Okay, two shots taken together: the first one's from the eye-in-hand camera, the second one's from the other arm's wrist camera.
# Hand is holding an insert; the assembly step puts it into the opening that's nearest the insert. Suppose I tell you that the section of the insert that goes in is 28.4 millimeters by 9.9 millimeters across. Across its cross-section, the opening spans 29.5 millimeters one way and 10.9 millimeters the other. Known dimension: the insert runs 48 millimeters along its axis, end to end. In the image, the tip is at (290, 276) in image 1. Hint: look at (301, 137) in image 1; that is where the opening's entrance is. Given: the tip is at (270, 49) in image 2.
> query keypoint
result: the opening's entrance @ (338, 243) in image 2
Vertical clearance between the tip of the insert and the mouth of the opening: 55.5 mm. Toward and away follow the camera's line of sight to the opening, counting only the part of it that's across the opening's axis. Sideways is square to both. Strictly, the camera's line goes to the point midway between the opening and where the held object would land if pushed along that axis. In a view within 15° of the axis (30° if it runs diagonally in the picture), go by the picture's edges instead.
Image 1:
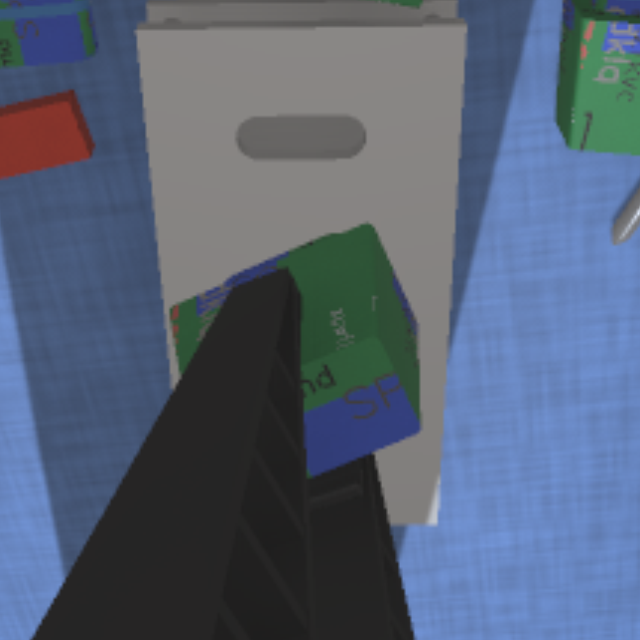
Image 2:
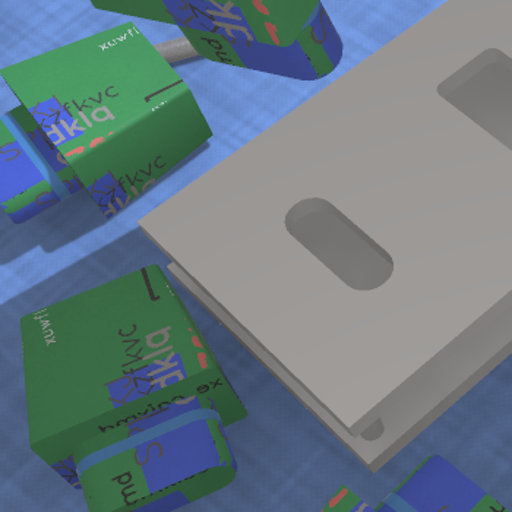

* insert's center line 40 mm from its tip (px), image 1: (302, 391)
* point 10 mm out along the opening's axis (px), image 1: (300, 157)
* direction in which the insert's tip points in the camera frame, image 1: [-0.07, -0.39, 0.92]
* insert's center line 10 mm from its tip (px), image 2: (242, 5)
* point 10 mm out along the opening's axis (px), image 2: (326, 214)
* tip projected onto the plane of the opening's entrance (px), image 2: (348, 242)
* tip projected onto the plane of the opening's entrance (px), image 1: (294, 143)

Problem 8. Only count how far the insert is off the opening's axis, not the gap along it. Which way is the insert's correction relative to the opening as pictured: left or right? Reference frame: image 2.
Left

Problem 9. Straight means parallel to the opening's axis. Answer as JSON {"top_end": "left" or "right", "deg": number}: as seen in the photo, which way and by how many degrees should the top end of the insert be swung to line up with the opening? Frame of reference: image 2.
{"top_end": "right", "deg": 8}

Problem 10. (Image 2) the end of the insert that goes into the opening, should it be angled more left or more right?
left

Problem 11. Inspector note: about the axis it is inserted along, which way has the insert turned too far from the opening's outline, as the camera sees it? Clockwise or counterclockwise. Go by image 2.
counterclockwise

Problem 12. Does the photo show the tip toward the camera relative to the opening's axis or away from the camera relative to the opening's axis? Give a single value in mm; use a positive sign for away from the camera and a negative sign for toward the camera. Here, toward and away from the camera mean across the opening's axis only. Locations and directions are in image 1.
+2

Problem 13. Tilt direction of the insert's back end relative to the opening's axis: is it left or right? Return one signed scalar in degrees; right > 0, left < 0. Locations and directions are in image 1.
+3
